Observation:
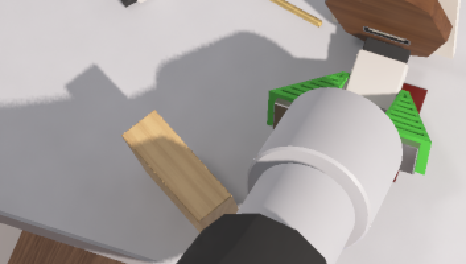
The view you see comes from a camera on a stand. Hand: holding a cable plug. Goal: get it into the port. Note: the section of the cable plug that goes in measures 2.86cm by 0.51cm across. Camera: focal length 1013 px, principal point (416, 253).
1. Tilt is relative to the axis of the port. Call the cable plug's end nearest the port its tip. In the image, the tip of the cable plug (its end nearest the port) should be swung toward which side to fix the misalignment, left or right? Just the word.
right

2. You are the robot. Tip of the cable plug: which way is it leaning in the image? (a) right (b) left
b

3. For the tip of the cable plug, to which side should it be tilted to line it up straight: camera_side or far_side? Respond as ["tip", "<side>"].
["tip", "far_side"]

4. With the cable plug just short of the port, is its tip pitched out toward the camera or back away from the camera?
Out toward the camera

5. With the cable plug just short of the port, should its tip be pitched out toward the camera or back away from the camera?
Back away from the camera

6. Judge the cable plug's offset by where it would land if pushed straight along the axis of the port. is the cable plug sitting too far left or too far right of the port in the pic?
too far right

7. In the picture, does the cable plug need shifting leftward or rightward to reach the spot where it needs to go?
It needs shifting leftward.
